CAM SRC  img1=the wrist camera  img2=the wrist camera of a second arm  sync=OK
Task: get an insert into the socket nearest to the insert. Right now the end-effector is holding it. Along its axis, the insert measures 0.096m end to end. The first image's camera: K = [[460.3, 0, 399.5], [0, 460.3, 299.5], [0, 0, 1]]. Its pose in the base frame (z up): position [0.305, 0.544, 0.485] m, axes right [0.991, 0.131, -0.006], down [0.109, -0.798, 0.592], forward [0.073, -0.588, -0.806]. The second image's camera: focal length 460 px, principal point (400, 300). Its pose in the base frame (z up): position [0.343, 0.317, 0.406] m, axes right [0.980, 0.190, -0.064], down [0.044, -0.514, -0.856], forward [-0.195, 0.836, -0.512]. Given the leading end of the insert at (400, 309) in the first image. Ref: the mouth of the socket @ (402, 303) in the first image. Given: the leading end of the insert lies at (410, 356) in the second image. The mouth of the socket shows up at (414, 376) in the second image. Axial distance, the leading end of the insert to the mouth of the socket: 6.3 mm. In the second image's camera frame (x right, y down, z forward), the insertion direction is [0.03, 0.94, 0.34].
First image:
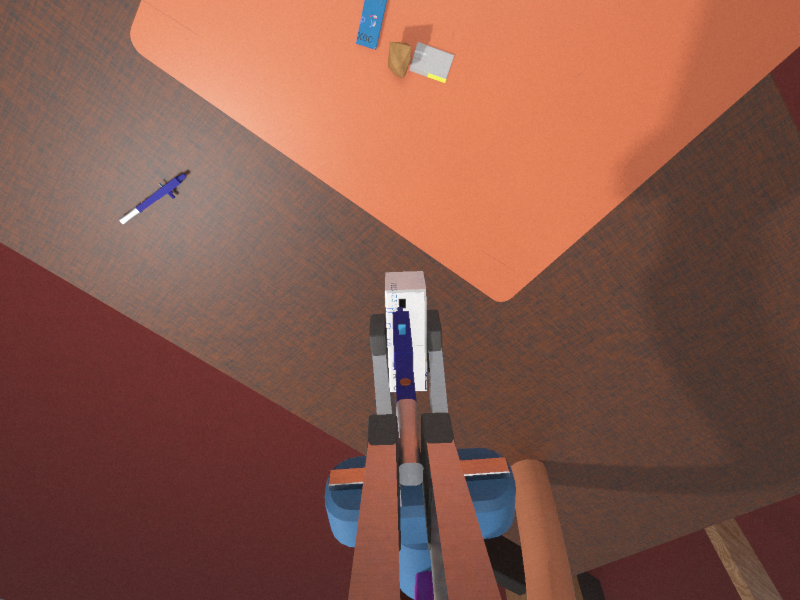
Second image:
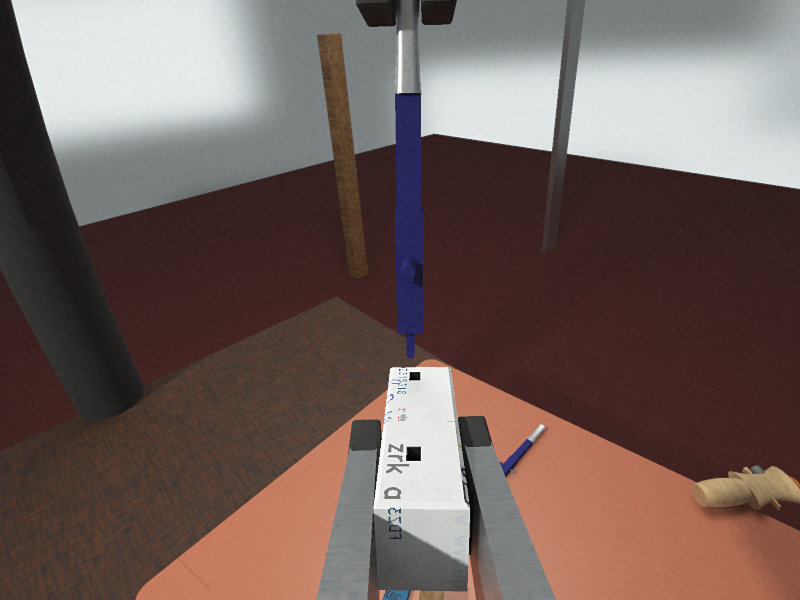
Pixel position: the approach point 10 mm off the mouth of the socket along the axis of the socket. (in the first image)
(402, 313)
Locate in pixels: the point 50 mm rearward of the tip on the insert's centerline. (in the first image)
(404, 373)
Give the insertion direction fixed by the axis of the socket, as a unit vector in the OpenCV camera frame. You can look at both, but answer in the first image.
[-0.02, -0.43, 0.90]
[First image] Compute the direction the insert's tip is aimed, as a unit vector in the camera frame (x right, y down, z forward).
[-0.03, -0.42, 0.91]
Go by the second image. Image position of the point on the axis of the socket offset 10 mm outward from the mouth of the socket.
(414, 345)
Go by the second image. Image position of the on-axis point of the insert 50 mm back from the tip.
(409, 179)
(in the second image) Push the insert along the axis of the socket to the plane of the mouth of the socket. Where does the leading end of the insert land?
(411, 375)
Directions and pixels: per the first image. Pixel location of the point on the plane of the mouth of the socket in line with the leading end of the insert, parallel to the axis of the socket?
(399, 303)
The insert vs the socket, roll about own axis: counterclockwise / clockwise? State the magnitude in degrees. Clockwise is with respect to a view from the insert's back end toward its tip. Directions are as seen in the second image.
Unclear from this view: somewhere between 17 degrees clockwise and 12 degrees counterclockwise. A closer look or another angle would help.
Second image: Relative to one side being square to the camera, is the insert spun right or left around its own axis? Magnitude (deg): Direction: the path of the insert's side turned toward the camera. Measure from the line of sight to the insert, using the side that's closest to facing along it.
Can't tell exactly from this view: probably between 16 degrees left and 17 degrees right. A closer look or another angle would help.
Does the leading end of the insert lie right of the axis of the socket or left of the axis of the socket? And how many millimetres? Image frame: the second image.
left, 1.1 mm
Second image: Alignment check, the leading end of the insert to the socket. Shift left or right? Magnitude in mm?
right, 1.1 mm
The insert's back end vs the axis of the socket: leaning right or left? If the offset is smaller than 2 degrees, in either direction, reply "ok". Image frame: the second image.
ok
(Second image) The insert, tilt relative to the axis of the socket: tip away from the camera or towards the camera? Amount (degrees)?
0 degrees
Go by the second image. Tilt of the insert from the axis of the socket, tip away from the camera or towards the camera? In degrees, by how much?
0 degrees
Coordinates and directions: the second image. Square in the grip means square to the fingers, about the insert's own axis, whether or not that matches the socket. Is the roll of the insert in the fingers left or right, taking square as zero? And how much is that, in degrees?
Unclear from this view: probably between 13 degrees left and 16 degrees right. I'd look again from closer, or from another side.
